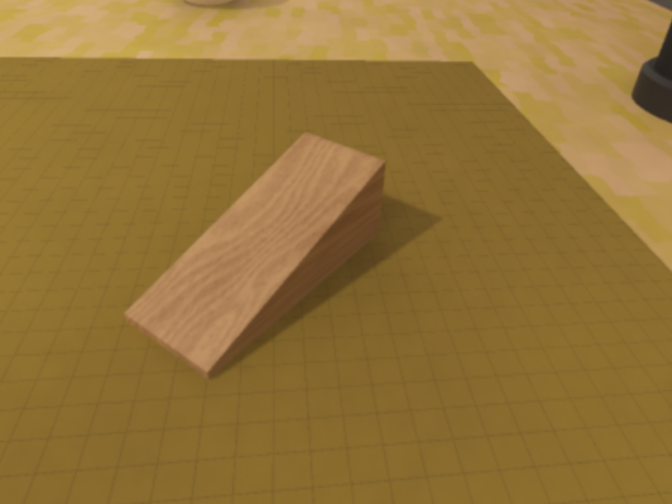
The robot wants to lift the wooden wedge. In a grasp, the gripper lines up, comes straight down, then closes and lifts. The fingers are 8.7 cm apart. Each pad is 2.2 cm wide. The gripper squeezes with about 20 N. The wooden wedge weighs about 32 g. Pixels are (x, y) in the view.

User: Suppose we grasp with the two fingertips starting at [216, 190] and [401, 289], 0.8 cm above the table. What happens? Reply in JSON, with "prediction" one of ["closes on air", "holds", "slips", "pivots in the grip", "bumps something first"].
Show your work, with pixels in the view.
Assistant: Way in: clear.
The fingers overlap it by 1.8 cm from their tips.
Width at the pads: 3.5 cm
Once gripped, the pads press on it head-on.
Weight: about 32 g
Center of mass: [289, 230], 0.3 cm horizontally from the middle of where it's gripped
The pads can hold that.
Answer: {"prediction": "holds"}
